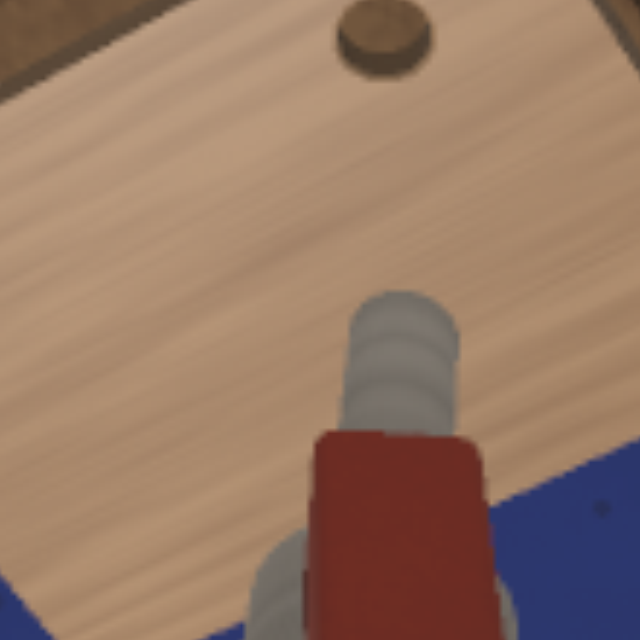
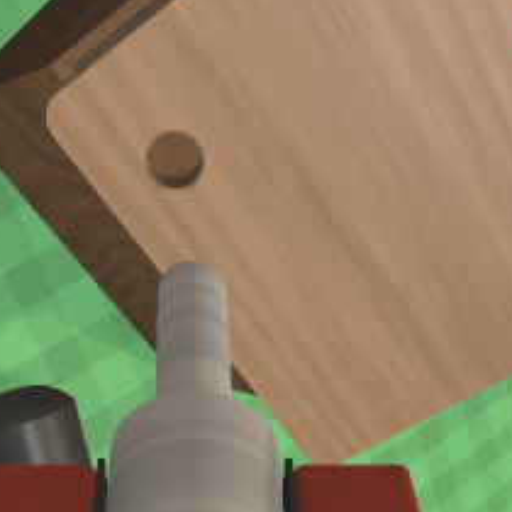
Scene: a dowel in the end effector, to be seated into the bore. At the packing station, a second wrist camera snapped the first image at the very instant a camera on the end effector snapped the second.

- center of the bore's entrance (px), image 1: (384, 38)
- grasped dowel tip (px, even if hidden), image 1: (404, 330)
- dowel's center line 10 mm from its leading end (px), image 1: (397, 414)
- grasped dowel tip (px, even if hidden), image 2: (192, 286)
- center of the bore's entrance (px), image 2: (174, 161)
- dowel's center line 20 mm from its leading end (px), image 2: (193, 390)
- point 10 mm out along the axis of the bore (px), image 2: (173, 187)
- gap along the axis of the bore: 40.1 mm
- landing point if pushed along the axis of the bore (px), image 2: (192, 162)
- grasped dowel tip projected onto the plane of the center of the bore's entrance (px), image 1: (380, 65)
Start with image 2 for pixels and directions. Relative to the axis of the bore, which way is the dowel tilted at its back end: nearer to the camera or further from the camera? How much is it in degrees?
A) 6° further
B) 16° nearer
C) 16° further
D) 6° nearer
A
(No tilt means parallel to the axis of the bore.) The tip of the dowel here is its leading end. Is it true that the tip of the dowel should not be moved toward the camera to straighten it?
Yes
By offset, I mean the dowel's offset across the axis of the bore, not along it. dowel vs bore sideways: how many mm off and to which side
3.0 mm, right
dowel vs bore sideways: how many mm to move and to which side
3.0 mm, left
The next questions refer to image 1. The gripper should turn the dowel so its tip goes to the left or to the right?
So the tip goes to the left.
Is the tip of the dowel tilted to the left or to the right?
The tip is tilted to the right.
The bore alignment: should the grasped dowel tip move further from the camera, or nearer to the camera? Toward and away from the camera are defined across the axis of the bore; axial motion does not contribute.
nearer
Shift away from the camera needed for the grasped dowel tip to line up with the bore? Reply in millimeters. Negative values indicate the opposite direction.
-2.9
